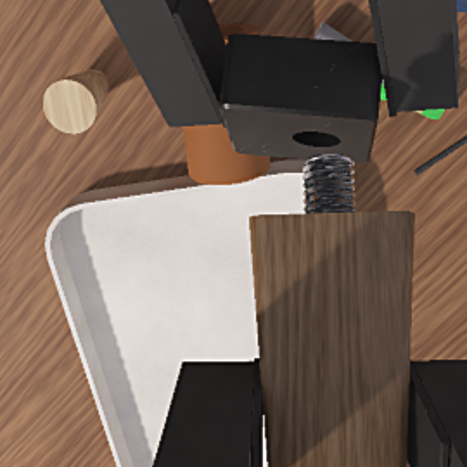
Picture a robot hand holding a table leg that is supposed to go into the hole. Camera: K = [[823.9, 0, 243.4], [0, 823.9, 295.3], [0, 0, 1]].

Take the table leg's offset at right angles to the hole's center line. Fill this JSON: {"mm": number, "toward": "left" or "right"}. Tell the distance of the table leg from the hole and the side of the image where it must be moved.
{"mm": 2.9, "toward": "left"}

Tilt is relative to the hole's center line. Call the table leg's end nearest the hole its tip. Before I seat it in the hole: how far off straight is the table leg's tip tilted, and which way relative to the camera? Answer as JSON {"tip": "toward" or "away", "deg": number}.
{"tip": "away", "deg": 4}

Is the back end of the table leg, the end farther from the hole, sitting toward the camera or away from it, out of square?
Toward the camera

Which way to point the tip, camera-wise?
Toward the camera.

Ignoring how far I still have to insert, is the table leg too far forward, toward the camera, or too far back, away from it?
It's too far forward.

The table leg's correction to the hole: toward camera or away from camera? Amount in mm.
Away from camera, 25.1 mm.

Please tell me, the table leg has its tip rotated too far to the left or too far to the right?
Too far to the left.

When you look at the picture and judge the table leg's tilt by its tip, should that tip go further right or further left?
The tip should go further right.
